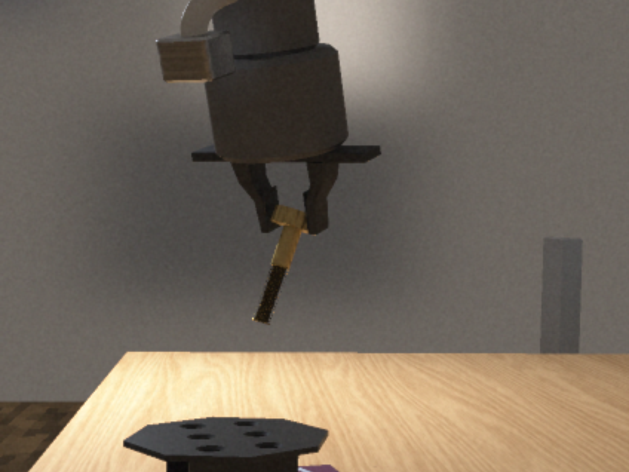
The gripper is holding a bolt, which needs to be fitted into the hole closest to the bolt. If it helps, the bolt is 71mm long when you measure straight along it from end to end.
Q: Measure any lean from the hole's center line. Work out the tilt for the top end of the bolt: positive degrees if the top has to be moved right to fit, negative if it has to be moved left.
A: -17°
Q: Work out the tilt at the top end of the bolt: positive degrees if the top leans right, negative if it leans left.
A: +17°
